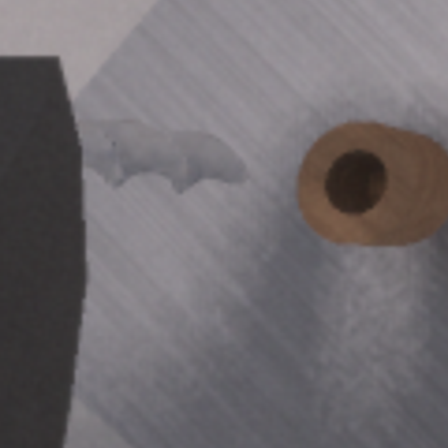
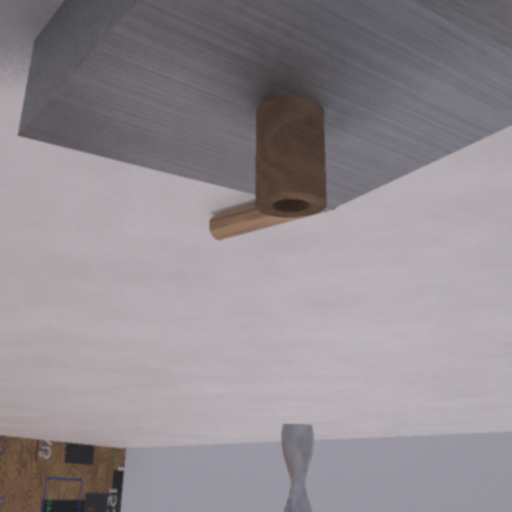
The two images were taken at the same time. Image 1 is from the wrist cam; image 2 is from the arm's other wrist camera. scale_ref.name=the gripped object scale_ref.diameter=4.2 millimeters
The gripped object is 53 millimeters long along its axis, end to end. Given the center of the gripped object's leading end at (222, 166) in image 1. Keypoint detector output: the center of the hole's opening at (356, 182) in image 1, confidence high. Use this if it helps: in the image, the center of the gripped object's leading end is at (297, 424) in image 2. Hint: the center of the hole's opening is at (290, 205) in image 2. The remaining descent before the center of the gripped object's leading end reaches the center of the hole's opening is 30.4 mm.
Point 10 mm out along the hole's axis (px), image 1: (320, 177)
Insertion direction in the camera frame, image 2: [-0.01, -0.89, 0.45]
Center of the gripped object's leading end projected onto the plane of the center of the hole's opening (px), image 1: (349, 183)
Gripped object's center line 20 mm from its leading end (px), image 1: (101, 151)
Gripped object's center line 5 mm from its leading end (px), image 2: (297, 466)
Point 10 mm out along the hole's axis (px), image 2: (291, 271)
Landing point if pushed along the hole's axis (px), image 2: (294, 205)
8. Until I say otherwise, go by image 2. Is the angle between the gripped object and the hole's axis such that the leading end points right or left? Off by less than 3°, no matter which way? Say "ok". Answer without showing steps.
ok
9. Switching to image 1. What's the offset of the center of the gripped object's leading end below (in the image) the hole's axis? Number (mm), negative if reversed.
+0.2
